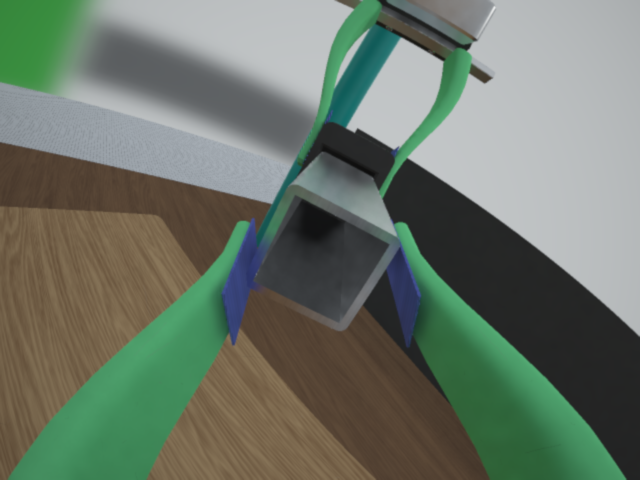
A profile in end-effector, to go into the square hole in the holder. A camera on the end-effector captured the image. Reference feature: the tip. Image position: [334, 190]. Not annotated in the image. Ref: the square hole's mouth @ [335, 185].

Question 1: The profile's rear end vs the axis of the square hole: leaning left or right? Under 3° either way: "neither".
neither
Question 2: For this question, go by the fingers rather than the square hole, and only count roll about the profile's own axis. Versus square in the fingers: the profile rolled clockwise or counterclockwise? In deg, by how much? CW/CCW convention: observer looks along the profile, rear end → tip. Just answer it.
clockwise, 27°
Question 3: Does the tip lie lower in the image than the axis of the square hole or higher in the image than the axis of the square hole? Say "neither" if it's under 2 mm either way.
neither
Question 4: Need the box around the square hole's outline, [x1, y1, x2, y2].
[296, 145, 375, 224]
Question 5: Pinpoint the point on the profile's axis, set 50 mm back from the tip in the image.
[329, 216]
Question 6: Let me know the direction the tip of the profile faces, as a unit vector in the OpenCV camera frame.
[0.08, -0.32, 0.94]
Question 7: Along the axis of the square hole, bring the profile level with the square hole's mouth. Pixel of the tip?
[335, 186]
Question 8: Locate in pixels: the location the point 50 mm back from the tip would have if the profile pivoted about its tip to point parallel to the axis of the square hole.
[329, 216]
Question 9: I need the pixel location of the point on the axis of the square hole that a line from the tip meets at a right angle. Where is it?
[334, 189]
